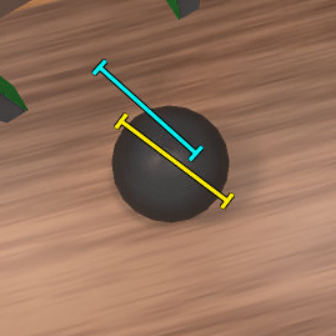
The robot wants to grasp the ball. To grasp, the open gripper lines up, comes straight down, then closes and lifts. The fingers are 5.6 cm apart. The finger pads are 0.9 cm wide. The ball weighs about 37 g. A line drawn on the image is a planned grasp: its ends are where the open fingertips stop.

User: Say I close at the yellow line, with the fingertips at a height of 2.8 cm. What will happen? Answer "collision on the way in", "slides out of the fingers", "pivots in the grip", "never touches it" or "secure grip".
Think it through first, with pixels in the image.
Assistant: Open fingertips: (121, 121) and (227, 200)
Way in: clear.
The fingers overlap it by 2.1 cm from their tips.
Width at the pads: 4.7 cm
Once gripped, the pads press on it about 10° from head-on.
Weight: about 37 g
Center of mass: (171, 164), 0.2 cm horizontally from the middle of where it's gripped
The pads can hold that.
Answer: secure grip
